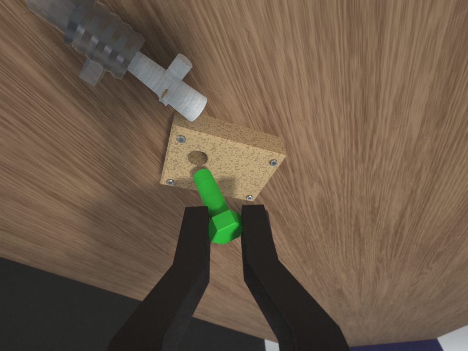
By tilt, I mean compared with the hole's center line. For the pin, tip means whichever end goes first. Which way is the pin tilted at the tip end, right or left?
Left
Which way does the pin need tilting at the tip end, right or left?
Right
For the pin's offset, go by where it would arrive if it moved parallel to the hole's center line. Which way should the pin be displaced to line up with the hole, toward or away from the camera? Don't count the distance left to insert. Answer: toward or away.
toward
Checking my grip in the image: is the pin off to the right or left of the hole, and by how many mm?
Right, 3 mm
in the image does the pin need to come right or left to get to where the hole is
left
